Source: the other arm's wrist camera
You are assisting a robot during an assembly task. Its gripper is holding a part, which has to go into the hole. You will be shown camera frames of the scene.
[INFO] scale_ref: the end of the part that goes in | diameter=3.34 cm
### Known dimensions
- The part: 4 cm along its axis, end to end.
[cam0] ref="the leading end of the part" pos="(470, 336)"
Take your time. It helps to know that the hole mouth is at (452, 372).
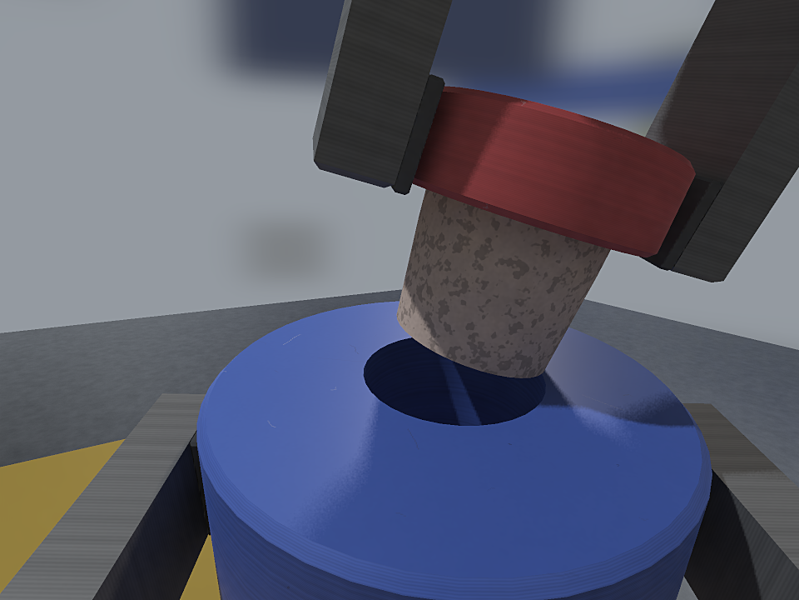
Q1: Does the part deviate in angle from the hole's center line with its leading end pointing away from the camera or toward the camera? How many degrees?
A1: toward, 4.5°
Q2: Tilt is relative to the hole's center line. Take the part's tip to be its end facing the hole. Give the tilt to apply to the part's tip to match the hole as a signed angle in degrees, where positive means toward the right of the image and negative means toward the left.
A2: +14.9°
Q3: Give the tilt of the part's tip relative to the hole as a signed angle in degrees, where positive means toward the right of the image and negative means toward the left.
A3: -14.9°
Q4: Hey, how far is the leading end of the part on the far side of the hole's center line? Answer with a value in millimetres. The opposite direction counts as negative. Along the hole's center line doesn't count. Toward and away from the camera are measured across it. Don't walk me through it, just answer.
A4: +6
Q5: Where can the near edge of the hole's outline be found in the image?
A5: (446, 424)
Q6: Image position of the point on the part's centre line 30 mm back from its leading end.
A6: (527, 186)
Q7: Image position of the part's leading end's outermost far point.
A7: (469, 314)
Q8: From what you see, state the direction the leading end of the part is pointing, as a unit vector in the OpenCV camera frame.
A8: [-0.29, 0.91, 0.30]
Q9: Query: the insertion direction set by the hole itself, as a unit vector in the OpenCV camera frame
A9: [-0.02, 0.94, 0.34]
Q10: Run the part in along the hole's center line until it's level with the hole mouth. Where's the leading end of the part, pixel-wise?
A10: (468, 360)
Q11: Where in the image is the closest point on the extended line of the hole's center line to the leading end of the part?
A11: (454, 347)
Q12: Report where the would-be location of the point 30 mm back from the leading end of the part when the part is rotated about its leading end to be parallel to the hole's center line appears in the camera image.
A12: (483, 179)
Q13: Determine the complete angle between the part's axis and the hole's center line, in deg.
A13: 15.5°
